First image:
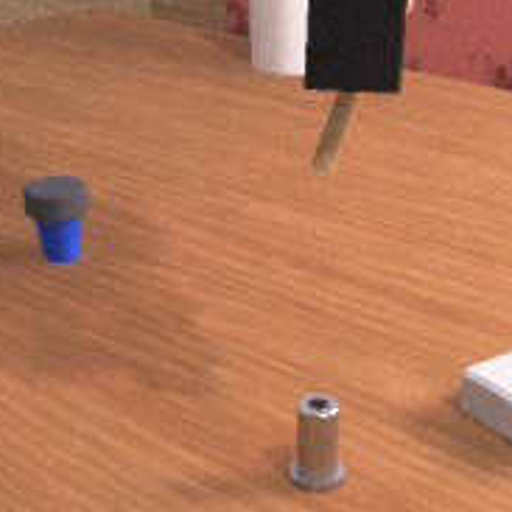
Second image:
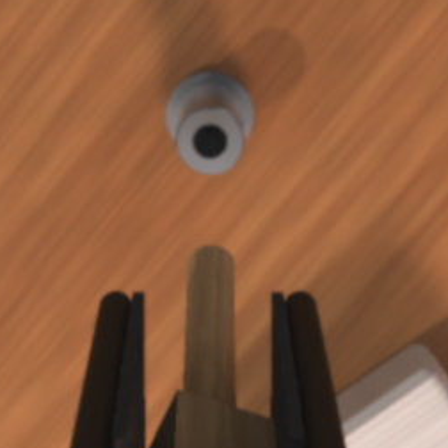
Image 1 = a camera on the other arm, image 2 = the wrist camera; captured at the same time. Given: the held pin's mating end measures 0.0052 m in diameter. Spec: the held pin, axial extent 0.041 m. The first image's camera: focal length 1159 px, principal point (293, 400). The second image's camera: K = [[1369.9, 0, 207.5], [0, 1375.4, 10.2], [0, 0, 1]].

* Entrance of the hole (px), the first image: (318, 403)
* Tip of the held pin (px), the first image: (322, 168)
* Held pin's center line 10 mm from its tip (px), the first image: (336, 128)
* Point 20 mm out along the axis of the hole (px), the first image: (319, 333)
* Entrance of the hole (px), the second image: (210, 141)
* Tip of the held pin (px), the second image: (211, 264)
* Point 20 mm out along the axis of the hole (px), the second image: (210, 172)
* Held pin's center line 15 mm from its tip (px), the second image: (209, 353)
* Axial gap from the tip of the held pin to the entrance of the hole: 0.0623 m
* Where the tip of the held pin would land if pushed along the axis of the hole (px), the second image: (210, 141)
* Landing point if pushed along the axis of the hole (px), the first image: (318, 403)
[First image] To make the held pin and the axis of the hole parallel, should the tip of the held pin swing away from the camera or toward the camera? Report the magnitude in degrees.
1° toward
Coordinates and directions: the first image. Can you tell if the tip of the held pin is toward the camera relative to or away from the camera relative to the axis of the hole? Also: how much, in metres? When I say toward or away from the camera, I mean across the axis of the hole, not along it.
0.0000 m
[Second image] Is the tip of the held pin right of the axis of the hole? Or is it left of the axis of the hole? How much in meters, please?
0.0000 m
